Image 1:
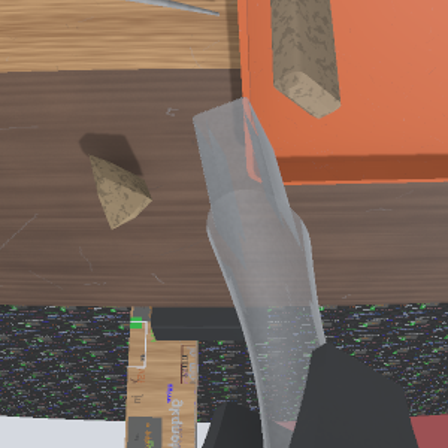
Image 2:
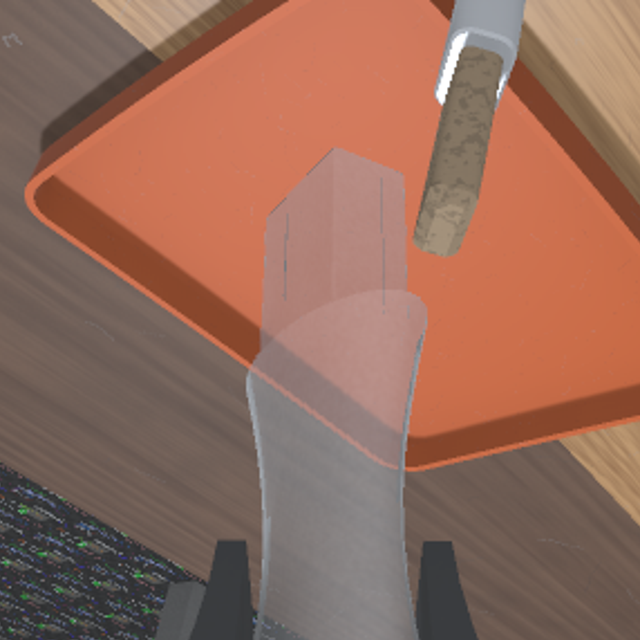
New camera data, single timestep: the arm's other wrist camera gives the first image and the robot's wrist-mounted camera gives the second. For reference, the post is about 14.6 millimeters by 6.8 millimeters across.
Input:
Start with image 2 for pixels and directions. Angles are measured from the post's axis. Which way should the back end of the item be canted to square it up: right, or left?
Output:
It should be canted left.
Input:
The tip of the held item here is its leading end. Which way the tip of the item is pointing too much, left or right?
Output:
It points too much to the left.
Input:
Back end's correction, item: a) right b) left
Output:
b
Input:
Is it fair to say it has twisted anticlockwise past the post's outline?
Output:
No
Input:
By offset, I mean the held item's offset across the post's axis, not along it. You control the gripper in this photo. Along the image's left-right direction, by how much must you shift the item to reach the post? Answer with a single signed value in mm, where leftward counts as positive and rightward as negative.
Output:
-15.6 mm
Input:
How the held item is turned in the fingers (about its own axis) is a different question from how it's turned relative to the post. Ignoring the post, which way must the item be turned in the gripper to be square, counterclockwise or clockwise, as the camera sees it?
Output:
It must be turned counterclockwise in the gripper.
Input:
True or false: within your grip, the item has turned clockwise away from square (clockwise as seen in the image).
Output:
True
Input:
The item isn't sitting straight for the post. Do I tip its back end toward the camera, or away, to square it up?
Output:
Toward
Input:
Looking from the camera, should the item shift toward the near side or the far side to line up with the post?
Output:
Far side
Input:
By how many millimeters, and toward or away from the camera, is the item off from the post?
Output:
3.6 mm toward the camera.
